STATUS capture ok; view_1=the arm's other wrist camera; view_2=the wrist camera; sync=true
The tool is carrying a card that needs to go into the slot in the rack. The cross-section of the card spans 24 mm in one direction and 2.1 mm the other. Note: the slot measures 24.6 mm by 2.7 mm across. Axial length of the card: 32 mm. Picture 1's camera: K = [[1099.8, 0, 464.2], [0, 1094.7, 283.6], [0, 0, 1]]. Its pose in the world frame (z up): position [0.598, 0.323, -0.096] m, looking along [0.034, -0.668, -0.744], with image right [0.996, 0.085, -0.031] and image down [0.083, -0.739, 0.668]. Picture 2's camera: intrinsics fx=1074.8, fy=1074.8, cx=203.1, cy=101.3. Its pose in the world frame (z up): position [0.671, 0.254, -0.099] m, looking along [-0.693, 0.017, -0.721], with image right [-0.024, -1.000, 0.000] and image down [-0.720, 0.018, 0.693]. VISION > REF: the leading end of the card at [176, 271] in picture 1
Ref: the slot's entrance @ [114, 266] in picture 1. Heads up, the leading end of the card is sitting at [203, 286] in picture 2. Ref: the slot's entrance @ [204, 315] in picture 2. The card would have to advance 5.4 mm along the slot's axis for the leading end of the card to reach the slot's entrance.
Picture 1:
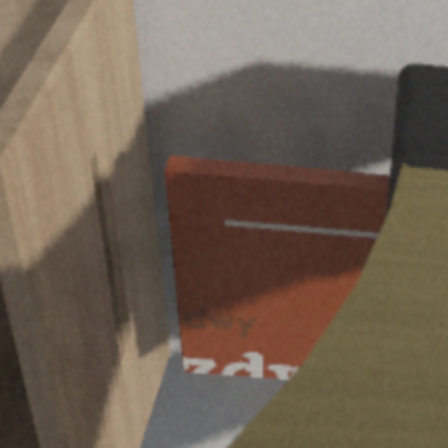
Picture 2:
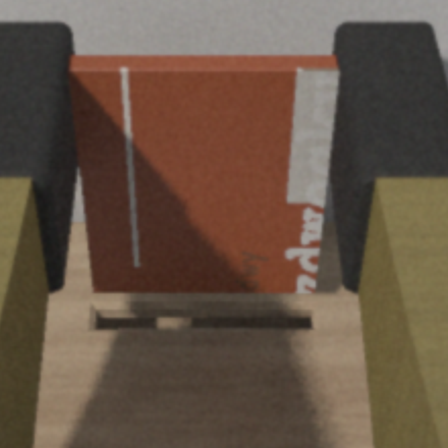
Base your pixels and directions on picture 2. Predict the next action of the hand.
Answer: It's lined up and straight, so push it straight in.
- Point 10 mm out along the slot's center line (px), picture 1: [227, 277]
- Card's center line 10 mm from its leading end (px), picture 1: [289, 280]
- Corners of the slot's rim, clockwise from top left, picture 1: [102, 144], [131, 351], [124, 371], [93, 163]
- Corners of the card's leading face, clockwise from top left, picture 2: [94, 278], [312, 278], [314, 294], [92, 294]
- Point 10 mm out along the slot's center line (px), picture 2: [203, 260]
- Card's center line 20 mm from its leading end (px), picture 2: [203, 156]
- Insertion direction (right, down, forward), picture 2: [0.00, 0.72, 0.69]
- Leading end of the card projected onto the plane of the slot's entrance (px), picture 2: [203, 315]
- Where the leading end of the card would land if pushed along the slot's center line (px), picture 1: [114, 265]
